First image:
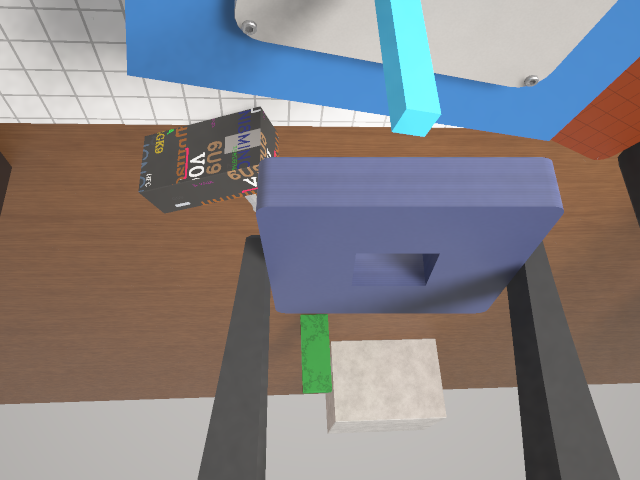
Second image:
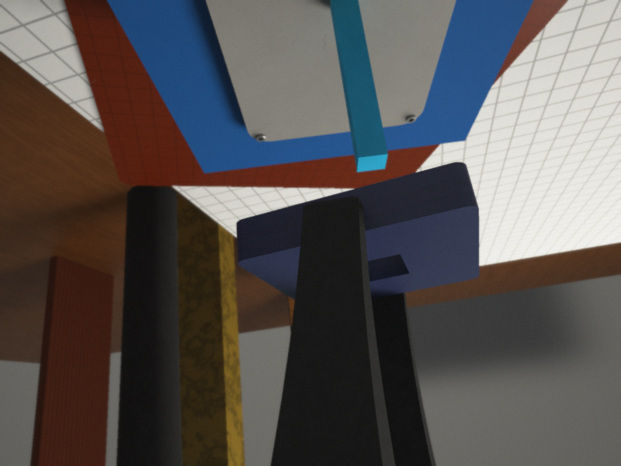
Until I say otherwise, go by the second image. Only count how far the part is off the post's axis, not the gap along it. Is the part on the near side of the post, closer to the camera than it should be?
Yes
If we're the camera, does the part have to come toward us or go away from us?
away from us
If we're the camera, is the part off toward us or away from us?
toward us
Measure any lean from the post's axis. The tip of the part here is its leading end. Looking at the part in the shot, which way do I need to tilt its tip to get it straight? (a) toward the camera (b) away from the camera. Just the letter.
a
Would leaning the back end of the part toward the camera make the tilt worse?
Yes
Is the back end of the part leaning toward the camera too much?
Yes
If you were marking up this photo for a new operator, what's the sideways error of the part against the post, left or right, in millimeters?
Left, 4.5 mm
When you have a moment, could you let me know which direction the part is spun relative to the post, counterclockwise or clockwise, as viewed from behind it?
Counterclockwise
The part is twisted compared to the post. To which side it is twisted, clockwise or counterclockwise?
Counterclockwise
